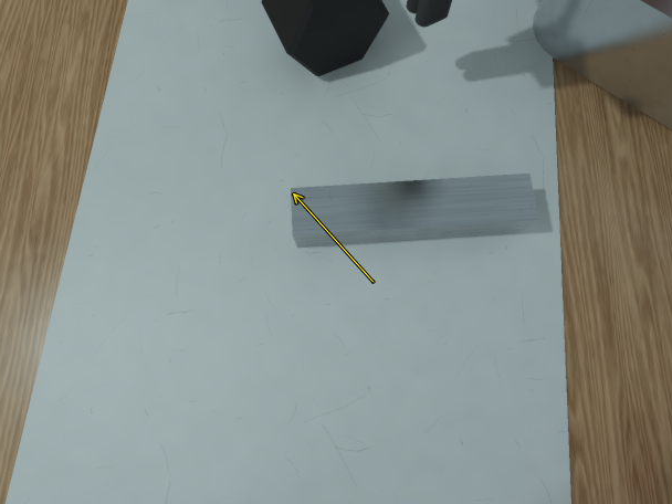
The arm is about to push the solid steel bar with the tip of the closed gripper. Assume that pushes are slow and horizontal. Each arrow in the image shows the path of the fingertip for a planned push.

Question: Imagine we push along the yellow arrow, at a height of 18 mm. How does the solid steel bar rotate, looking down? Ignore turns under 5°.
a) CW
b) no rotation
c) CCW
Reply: a
